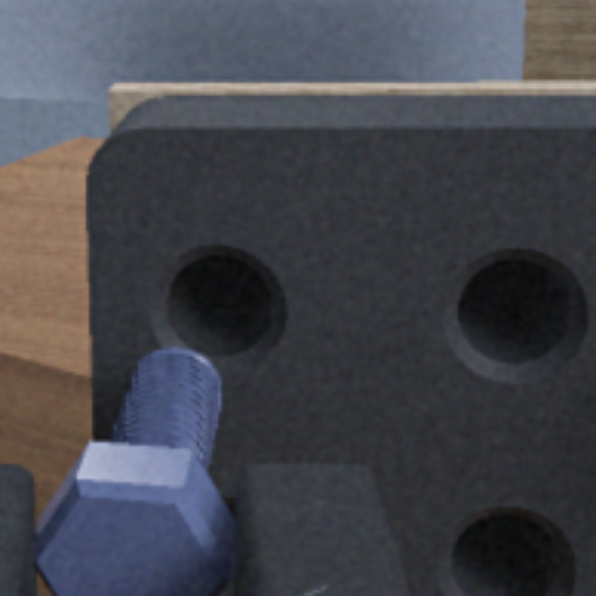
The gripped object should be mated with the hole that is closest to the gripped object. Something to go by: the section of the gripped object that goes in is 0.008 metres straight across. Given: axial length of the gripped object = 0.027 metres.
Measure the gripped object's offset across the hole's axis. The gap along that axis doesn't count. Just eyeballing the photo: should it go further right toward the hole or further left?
It should go further right.
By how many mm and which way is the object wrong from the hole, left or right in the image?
1.8 mm left
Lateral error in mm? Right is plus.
-1.8 mm
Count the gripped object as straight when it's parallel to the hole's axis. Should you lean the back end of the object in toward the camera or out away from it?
toward
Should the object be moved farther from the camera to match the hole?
No
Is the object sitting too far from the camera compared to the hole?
Yes
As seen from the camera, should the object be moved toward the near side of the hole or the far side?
near
